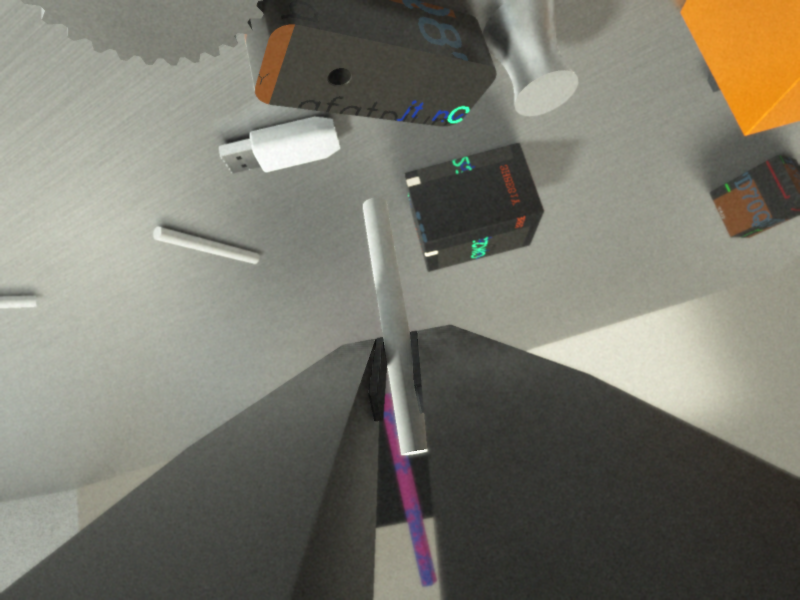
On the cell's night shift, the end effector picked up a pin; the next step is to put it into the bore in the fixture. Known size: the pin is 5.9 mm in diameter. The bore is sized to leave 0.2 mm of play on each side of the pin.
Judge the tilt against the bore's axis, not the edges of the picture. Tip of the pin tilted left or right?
Right
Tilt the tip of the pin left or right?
Left
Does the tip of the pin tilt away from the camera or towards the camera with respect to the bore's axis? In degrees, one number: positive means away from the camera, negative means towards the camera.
6
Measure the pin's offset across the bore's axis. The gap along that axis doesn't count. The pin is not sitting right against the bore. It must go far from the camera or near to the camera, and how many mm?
Far from the camera, by 5.9 mm.
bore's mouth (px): (339, 77)
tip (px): (374, 204)
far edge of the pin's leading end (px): (376, 211)
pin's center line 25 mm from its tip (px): (390, 299)
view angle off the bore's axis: 49 degrees
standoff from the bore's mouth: 43.4 mm
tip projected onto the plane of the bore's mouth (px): (338, 61)
